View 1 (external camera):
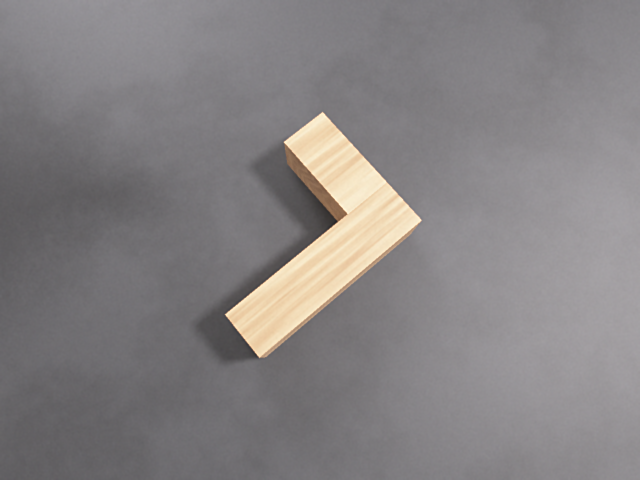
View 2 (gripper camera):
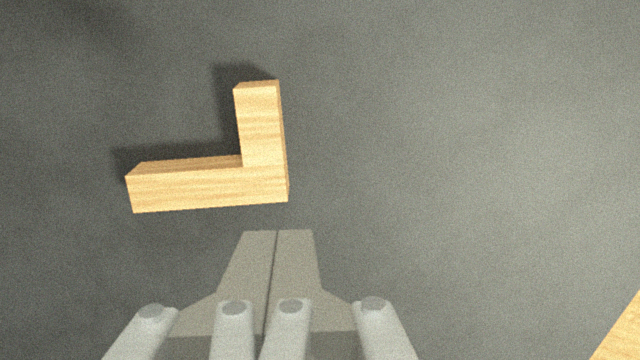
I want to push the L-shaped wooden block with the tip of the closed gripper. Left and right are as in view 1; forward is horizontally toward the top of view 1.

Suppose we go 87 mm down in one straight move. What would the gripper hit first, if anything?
Nothing
